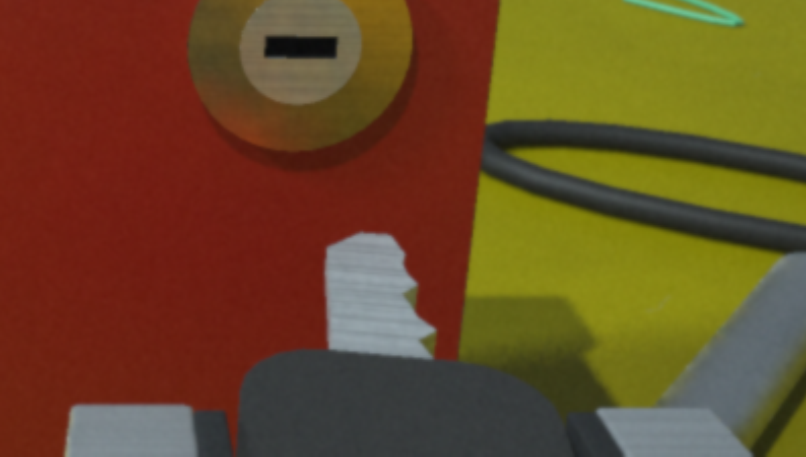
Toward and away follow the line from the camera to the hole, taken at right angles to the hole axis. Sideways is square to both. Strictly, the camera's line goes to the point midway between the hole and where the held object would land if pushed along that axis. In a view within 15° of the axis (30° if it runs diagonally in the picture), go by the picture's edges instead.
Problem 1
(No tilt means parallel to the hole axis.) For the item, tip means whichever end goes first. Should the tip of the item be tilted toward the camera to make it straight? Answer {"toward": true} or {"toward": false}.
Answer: {"toward": true}
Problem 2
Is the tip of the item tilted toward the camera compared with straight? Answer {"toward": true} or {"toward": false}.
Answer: {"toward": false}
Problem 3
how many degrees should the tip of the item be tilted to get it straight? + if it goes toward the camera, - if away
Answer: +6°
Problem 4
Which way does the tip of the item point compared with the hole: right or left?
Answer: Right
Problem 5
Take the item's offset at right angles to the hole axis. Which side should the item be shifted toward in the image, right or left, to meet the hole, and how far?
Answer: Right, 2.6 mm
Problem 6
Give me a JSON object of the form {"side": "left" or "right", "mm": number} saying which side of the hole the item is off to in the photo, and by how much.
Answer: {"side": "left", "mm": 2.6}
